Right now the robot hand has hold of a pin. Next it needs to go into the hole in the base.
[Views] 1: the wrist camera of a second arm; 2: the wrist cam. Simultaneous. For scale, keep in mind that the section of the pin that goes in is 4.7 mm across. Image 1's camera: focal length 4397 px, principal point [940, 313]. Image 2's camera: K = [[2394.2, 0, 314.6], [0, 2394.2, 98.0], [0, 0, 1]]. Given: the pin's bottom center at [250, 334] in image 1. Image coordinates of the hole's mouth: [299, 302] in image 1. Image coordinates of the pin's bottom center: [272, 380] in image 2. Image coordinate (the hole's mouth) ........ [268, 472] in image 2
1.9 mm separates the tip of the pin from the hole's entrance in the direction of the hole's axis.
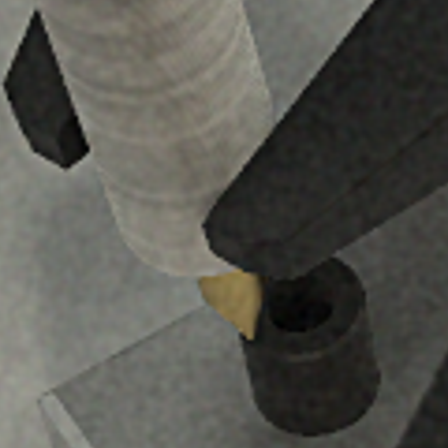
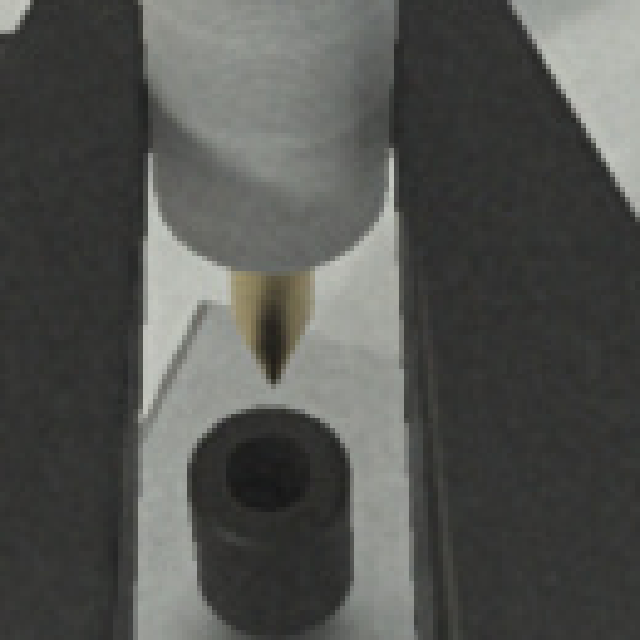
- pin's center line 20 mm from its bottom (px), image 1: [200, 182]
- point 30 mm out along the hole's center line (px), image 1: [250, 62]
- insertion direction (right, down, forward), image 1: [-0.01, 0.53, 0.85]
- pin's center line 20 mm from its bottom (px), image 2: [270, 153]
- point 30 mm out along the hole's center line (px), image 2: [244, 143]
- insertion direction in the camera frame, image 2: [0.02, 0.64, 0.77]
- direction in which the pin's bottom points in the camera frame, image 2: [-0.01, 0.67, 0.74]
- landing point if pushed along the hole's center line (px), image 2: [273, 399]
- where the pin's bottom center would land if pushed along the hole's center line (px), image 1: [253, 348]
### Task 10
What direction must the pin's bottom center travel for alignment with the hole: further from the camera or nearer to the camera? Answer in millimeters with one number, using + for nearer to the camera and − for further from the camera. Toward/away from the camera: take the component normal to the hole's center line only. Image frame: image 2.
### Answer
4.9
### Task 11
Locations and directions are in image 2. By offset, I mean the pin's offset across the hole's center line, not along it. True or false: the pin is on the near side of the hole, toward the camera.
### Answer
False
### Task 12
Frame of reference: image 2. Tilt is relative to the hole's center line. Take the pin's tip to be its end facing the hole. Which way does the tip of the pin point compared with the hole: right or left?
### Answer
Left
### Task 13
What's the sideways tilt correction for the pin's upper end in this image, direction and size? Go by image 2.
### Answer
Left, 2°
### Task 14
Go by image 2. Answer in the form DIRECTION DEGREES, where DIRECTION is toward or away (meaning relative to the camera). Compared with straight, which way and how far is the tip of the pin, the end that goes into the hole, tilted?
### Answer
toward 2
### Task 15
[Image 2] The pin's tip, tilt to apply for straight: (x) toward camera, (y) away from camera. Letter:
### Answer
y
